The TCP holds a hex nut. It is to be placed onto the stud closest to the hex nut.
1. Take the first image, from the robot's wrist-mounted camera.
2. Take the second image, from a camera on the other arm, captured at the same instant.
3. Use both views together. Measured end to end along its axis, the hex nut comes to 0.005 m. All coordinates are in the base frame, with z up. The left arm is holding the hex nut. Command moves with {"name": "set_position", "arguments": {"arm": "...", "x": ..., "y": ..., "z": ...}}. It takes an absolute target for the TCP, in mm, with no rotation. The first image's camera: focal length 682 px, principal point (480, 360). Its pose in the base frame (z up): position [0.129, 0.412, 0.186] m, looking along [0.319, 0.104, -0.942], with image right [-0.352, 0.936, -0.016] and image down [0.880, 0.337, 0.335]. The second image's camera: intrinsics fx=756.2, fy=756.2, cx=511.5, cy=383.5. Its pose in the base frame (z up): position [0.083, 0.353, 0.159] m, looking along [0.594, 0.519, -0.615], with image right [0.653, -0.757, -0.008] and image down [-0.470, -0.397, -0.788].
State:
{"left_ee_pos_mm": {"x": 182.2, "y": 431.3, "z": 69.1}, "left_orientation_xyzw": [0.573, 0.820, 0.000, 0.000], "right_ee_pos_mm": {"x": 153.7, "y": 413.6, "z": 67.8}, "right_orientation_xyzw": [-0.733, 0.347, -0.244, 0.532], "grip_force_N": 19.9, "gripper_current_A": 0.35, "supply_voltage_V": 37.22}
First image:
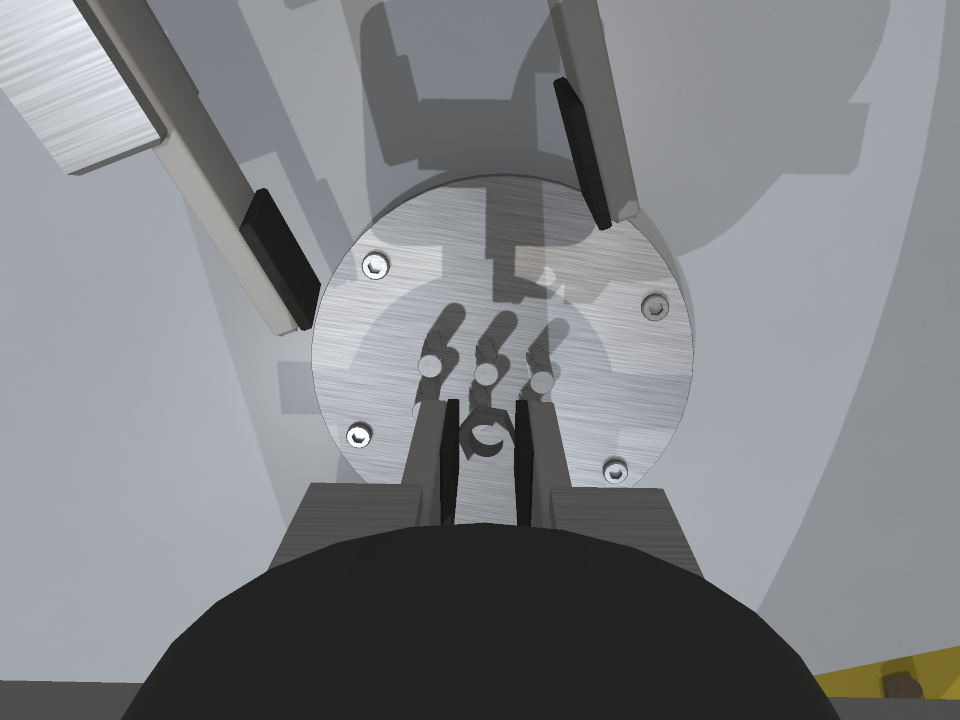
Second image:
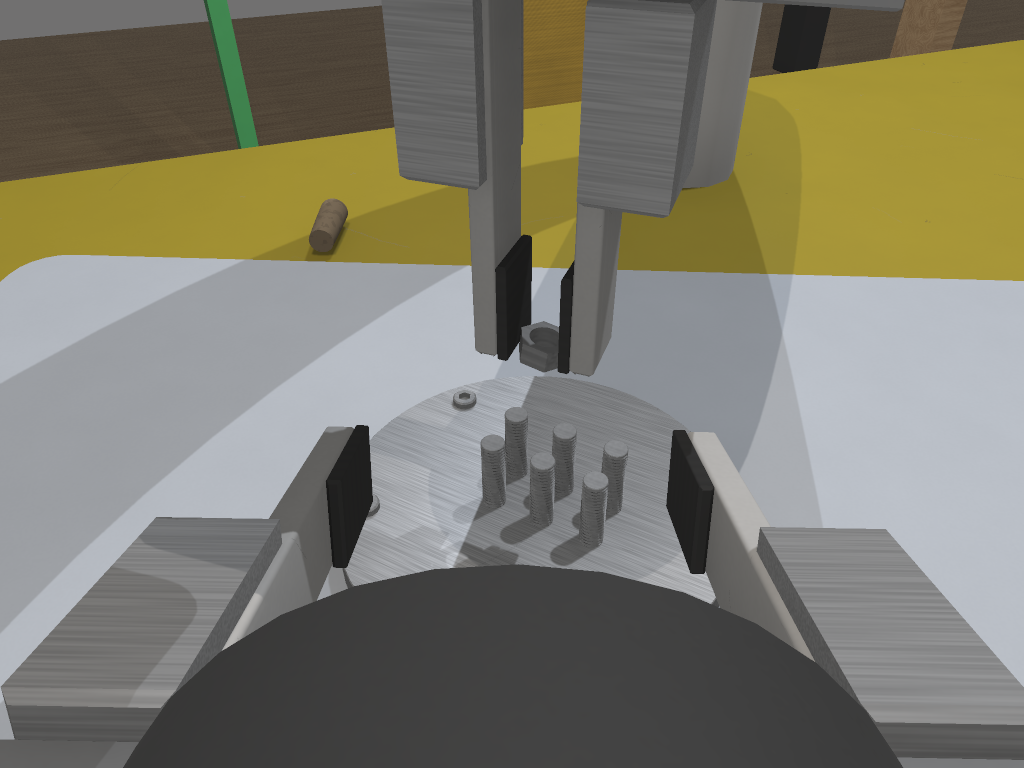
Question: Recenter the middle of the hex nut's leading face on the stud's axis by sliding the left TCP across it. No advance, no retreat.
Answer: {"name": "set_position", "arguments": {"arm": "left", "x": 182.2, "y": 430.5, "z": 69.1}}

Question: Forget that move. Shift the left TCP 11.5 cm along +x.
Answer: {"name": "set_position", "arguments": {"arm": "left", "x": 297.2, "y": 431.3, "z": 69.1}}
